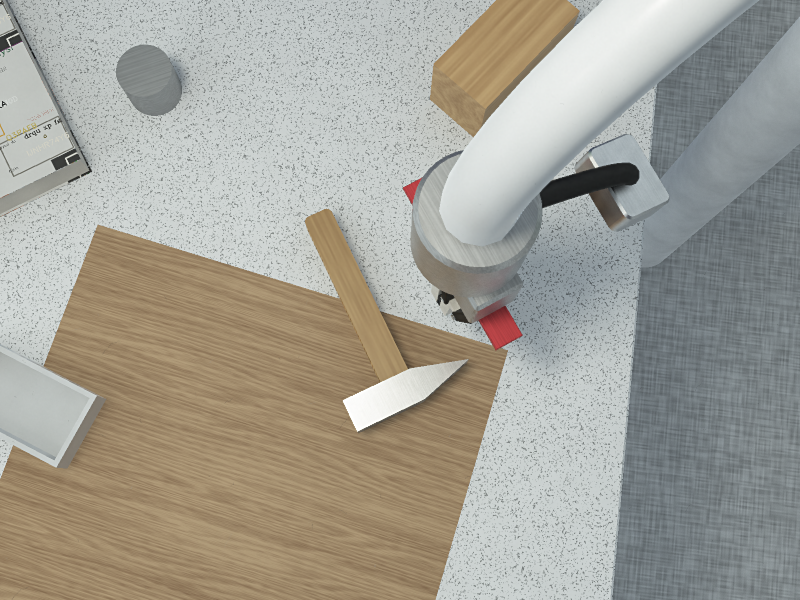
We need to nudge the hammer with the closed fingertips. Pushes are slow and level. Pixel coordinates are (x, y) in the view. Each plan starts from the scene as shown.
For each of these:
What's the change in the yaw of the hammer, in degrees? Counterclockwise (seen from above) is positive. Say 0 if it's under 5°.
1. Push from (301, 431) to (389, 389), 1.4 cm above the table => 0
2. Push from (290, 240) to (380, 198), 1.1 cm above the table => -29
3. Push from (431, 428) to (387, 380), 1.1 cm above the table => 0
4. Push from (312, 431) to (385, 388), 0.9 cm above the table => 0
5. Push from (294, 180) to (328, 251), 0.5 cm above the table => 0
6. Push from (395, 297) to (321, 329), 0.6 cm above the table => 43
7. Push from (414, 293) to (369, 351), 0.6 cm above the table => 34
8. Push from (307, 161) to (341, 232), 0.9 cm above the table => 0
